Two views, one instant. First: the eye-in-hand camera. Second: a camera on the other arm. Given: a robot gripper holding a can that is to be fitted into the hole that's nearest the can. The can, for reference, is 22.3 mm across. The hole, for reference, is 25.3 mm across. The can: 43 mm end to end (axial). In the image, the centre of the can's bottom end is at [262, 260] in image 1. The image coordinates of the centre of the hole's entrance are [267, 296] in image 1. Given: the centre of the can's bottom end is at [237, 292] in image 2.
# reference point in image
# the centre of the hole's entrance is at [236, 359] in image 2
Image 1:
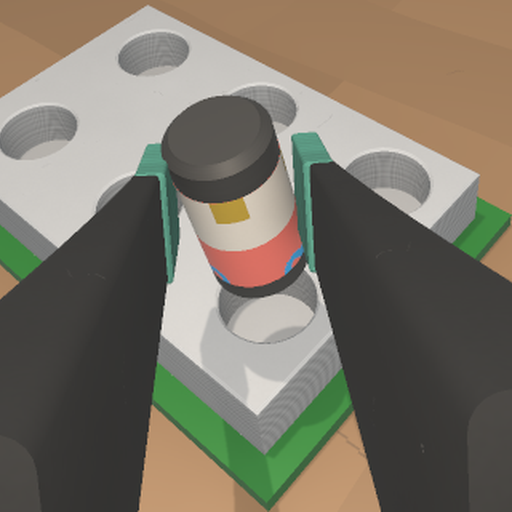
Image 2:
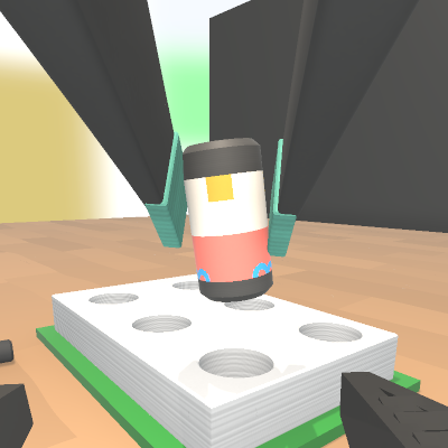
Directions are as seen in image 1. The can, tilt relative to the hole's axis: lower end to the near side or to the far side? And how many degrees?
far side, 1 deg
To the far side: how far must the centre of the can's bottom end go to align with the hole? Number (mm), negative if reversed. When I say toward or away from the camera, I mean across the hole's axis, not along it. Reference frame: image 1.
8
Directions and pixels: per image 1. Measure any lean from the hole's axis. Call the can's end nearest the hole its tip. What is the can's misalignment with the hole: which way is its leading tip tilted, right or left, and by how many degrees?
Right, 8 degrees
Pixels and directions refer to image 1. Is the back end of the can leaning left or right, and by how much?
Left, 8°
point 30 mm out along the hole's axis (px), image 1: [256, 219]
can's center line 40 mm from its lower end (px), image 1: [217, 140]
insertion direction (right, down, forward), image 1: [0.09, 0.76, 0.64]
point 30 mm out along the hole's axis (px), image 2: [238, 273]
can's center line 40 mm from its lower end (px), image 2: [220, 155]
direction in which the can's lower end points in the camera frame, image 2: [0.12, 0.96, 0.26]
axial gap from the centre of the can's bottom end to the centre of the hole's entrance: 26 mm
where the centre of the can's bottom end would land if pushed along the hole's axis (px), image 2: [235, 370]
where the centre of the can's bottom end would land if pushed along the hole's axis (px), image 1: [271, 324]
